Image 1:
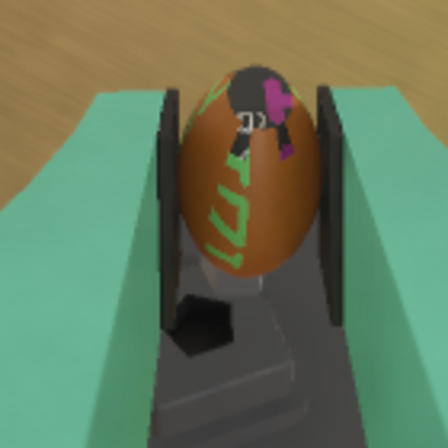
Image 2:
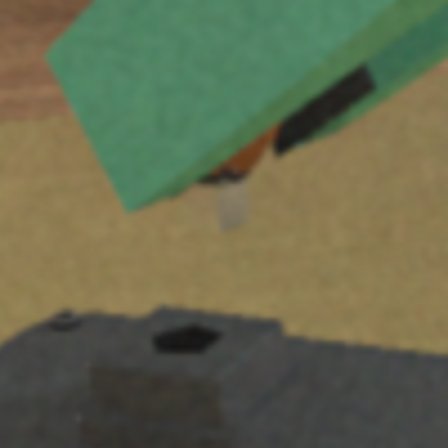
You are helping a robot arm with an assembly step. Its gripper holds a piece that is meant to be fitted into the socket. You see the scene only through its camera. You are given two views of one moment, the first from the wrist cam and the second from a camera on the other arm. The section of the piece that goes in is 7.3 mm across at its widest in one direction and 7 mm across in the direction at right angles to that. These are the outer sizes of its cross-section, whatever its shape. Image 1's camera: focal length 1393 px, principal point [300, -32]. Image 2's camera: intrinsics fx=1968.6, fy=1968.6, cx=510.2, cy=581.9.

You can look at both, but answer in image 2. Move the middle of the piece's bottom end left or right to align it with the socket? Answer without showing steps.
left

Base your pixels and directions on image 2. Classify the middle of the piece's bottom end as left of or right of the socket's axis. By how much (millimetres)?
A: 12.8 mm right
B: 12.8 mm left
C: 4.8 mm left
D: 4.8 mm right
D

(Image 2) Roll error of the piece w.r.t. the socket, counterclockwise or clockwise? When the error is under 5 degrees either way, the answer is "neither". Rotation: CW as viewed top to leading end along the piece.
clockwise
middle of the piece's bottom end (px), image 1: [234, 273]
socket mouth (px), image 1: [200, 324]
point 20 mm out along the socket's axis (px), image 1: [195, 211]
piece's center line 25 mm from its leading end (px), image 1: [259, 105]
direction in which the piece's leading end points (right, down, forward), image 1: [-0.12, 0.77, 0.62]
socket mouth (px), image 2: [186, 339]
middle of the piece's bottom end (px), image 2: [214, 223]
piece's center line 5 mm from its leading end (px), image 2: [210, 177]
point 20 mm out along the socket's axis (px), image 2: [160, 167]
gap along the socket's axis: 13.0 mm
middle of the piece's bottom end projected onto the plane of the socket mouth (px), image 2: [228, 333]
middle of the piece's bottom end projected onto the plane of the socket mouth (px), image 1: [235, 344]

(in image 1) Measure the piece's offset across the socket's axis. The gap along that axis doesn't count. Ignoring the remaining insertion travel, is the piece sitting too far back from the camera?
No.

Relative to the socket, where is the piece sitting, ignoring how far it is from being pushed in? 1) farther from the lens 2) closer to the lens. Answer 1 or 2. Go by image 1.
2
